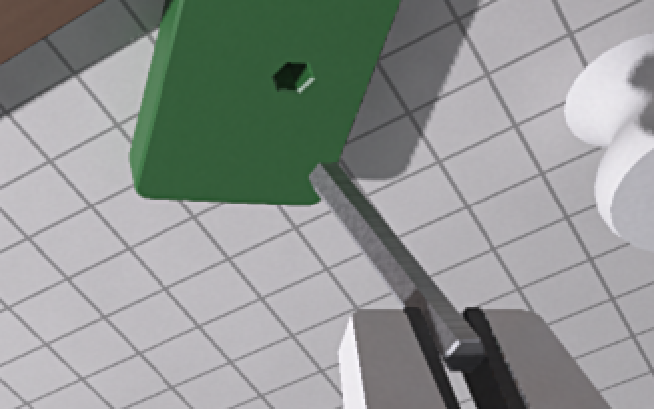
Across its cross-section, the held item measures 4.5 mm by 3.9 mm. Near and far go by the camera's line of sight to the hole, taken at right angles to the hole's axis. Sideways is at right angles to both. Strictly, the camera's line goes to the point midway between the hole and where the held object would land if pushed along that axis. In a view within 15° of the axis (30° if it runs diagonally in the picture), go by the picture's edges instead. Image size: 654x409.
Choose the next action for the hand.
Tilt the held item's back end 9 degrees left and 12 degrees to the far side, pivoting on its tip. Twist it 4 degrees clockwise, as seen from its back end. Move the held item 0.5 mm right. Then slide it straight in.
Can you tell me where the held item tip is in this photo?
(325,175)
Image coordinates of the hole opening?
(293,77)
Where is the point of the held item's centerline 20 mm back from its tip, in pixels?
(387,256)
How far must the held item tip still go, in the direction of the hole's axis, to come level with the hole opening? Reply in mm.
20.3 mm
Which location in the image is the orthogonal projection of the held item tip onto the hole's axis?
(329,174)
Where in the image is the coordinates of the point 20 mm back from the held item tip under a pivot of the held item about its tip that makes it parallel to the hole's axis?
(368,291)
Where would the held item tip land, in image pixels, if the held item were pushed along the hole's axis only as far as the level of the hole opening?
(289,77)
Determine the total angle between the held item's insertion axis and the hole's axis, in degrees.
15
